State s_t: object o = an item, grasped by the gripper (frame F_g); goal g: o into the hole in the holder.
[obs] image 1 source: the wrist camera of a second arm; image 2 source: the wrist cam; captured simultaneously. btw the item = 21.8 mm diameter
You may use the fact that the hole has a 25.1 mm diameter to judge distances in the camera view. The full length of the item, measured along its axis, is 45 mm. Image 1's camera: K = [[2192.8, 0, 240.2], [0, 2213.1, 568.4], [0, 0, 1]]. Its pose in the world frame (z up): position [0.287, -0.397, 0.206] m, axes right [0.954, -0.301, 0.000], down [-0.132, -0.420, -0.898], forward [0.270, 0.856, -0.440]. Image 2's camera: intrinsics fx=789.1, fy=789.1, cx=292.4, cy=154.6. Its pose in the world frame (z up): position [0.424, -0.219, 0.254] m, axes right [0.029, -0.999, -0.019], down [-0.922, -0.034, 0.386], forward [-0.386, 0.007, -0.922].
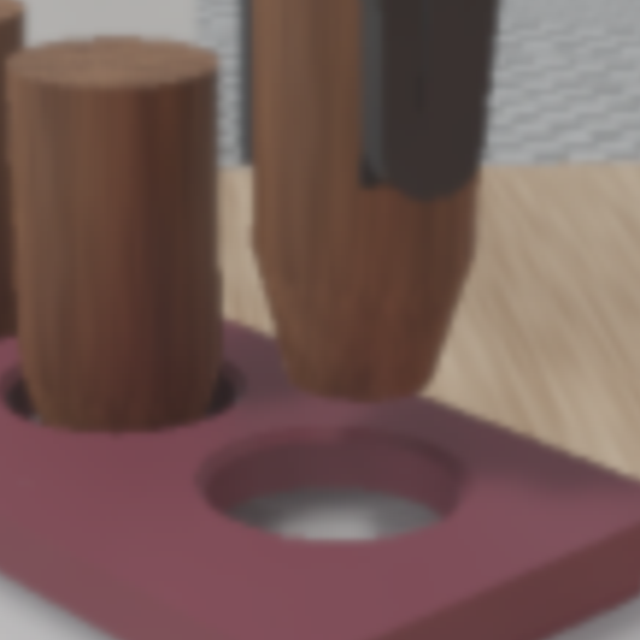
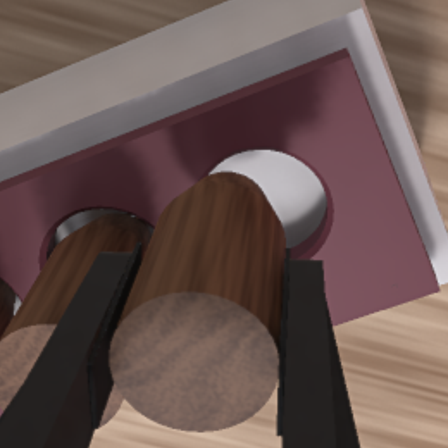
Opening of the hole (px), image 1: [333, 479]
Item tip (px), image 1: [360, 374]
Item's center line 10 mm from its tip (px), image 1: [362, 277]
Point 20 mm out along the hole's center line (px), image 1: [337, 282]
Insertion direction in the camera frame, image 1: [0.00, 0.90, 0.44]
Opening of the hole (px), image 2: [262, 212]
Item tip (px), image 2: [227, 208]
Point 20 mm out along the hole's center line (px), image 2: [255, 266]
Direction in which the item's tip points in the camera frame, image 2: [0.02, -0.38, 0.92]
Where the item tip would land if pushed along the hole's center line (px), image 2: [231, 189]
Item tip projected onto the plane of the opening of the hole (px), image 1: [358, 451]
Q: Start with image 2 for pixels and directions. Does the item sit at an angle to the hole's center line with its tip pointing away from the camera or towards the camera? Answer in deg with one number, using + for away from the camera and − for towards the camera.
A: 0
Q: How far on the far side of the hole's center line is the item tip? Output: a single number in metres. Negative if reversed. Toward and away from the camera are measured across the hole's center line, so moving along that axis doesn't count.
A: -0.004
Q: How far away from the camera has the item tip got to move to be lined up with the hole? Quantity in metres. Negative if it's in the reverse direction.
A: 0.004
